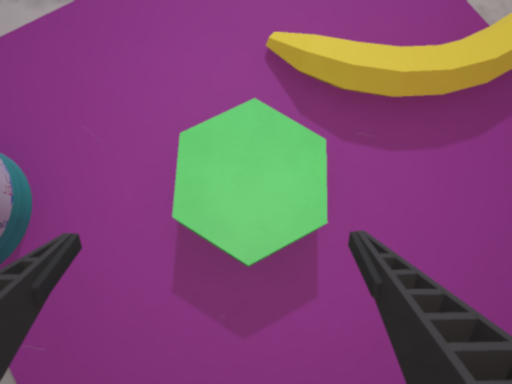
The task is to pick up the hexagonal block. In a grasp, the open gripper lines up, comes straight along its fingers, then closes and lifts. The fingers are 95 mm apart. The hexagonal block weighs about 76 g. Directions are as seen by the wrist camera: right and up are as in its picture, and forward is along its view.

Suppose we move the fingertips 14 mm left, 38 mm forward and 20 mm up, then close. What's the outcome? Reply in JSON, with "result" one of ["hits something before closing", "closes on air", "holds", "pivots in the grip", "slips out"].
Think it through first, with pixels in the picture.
Open fingertips: (92, 186) and (297, 185)
Their height above the table: 12 mm
Way in: a finger hits the hexagonal block at (307, 206).
Answer: {"result": "hits something before closing"}
